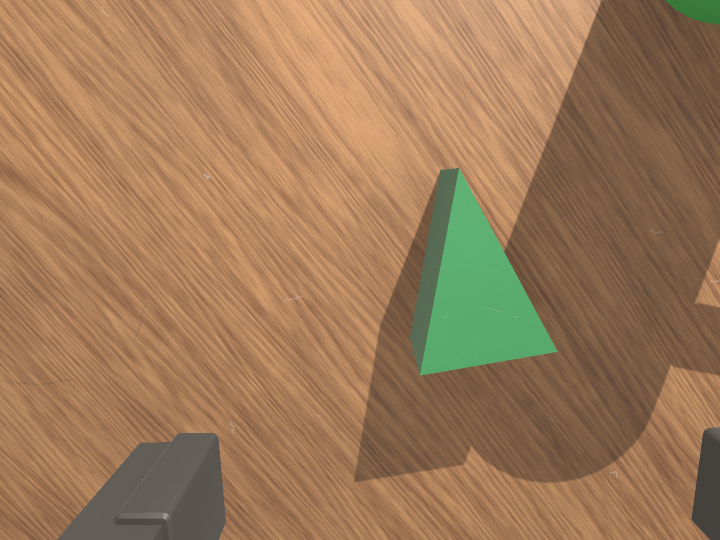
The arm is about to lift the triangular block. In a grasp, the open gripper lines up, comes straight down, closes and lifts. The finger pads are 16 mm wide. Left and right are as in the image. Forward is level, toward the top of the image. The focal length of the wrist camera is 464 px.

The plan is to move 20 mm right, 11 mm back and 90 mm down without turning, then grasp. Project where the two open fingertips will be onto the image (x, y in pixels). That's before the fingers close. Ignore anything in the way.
(350, 353) and (579, 350)

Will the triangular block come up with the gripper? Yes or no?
Yes

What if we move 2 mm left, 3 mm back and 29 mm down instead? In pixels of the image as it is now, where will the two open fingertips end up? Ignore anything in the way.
(252, 414) and (602, 410)

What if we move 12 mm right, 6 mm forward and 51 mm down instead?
(316, 347) and (615, 343)

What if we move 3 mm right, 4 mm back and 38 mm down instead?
(278, 402) and (603, 399)

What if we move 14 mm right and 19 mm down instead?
(313, 425) and (702, 421)

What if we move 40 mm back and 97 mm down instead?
(301, 414) and (514, 411)

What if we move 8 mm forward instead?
(220, 438) and (701, 433)
